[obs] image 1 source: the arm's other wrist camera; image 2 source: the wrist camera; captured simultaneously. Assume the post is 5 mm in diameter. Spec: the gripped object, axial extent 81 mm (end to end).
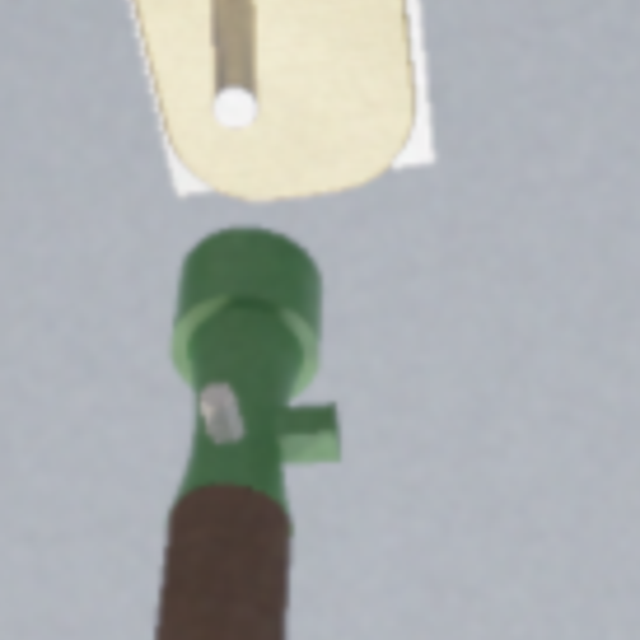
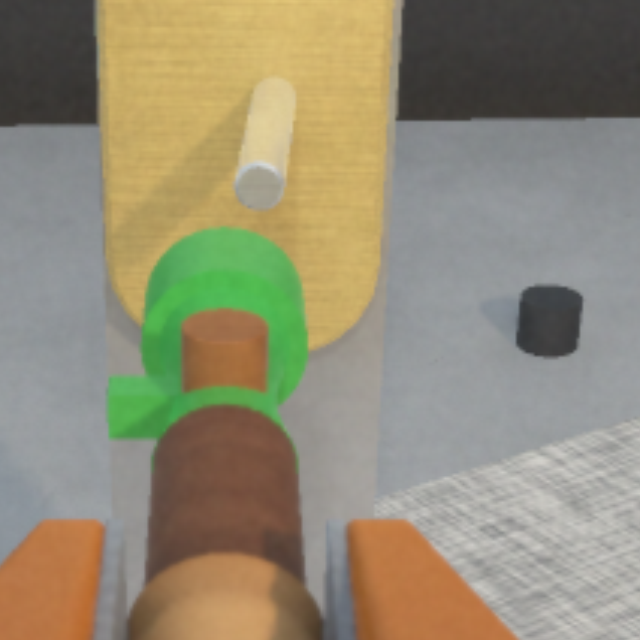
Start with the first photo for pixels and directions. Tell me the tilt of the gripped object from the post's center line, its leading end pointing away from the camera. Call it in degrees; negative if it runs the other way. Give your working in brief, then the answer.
If it were straight, the gripped object would be seen about 39° from end-on
It's seen about 40° from end-on
Its tail end leans 40 - 39 = 1° away from the camera, so its leading end points toward the camera
=> -1
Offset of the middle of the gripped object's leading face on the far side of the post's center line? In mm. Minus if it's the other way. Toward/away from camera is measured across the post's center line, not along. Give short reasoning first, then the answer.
The first photo: leading end at (251, 283), post at (235, 109)
The second photo: leading end at (224, 302), post at (259, 187)
Let g be the gap along the axis, d the offset away from the first photo's camera, and s the offset to the right in the first photo
s ≈ 1.3 mm
In the first photo it looks 15.5 mm out along the axis: 0.55 g + 0.84 d - 0.01 s = 15.5
In the second photo it looks 10.0 mm out along the axis: 0.34 g - 0.94 d - 0.01 s = 10.0
Solving: g = 28.6 mm, d = -0.3 mm
=> -0.3
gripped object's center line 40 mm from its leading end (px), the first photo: (223, 610)
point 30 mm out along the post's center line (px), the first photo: (238, 294)
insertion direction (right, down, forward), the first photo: [-0.07, -0.81, 0.58]
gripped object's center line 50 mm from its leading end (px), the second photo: (225, 609)
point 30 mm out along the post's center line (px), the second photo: (238, 307)
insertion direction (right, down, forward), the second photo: [0.07, -0.55, 0.83]
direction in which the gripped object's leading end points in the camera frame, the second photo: [0.00, -0.54, 0.84]
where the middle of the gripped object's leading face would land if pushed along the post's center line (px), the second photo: (246, 188)
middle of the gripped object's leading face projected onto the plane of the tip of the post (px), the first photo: (247, 106)
